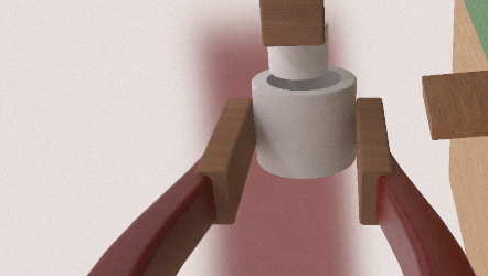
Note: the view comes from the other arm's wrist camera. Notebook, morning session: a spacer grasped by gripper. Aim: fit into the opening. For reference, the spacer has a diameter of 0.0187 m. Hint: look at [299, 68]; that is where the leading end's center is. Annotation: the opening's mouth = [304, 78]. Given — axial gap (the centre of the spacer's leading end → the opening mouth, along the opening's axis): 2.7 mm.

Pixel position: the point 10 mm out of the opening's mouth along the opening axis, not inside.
[302, 47]

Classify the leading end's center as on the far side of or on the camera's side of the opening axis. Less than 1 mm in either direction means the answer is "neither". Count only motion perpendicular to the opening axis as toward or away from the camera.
far side

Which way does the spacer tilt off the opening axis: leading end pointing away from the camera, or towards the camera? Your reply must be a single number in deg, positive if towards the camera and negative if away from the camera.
-5

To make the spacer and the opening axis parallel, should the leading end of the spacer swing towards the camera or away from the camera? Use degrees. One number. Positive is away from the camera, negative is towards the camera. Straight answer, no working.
-5

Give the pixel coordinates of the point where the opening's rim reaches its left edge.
[266, 79]

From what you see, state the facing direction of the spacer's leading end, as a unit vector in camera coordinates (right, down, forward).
[0.01, 0.88, 0.48]

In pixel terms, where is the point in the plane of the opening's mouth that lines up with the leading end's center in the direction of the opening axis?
[299, 76]

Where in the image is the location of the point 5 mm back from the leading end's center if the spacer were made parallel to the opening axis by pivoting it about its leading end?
[298, 52]

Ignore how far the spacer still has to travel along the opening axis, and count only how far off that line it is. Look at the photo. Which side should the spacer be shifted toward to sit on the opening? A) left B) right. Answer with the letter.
B

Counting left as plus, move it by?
-1.4 mm

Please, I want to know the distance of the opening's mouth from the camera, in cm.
16.8 cm

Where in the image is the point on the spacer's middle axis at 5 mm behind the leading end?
[298, 53]

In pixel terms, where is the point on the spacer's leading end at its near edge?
[299, 79]

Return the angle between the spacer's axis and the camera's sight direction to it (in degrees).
68 deg
